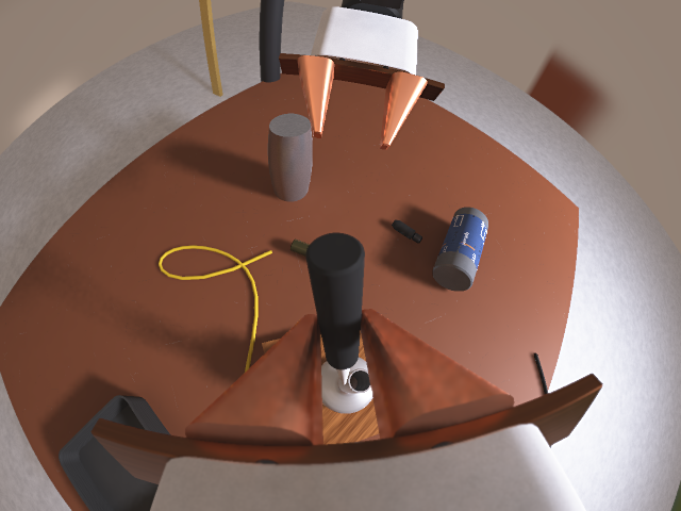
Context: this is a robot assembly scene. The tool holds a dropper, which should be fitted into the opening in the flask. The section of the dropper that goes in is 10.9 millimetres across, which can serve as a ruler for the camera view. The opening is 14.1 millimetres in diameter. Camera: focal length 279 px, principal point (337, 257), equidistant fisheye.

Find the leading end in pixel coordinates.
(344, 383)

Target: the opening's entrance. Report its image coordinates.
(360, 381)

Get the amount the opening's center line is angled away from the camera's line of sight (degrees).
11°

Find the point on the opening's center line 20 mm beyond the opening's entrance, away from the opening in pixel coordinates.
(367, 379)

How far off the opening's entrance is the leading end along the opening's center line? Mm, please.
Hard to tell from nearly end-on: probably 0 to 13 mm. A side view would settle it.

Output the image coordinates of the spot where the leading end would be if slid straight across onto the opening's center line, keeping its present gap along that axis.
(360, 380)

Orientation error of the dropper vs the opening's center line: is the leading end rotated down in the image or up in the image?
down

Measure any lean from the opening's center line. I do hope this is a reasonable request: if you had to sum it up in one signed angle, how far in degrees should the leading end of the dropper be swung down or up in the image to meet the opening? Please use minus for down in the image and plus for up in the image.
+14°

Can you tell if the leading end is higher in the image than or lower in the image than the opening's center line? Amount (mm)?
lower, 1.3 mm

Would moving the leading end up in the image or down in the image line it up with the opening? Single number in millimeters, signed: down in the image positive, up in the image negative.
-1.3

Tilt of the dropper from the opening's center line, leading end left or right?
right

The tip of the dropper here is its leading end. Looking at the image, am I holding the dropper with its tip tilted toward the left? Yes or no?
No

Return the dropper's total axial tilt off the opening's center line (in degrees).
17°
